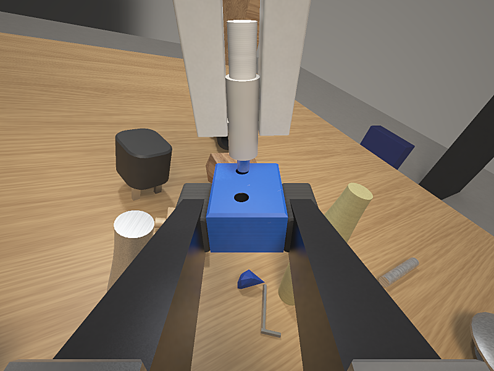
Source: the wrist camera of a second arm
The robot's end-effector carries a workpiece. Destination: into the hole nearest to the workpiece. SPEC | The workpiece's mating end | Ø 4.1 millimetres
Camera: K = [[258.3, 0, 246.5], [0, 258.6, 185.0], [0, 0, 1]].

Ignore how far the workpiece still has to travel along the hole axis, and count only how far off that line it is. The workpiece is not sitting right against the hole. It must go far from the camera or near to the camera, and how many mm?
Far from the camera, by 1.1 mm.
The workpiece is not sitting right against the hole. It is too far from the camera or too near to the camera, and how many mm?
Too near to the camera, by 1.1 mm.
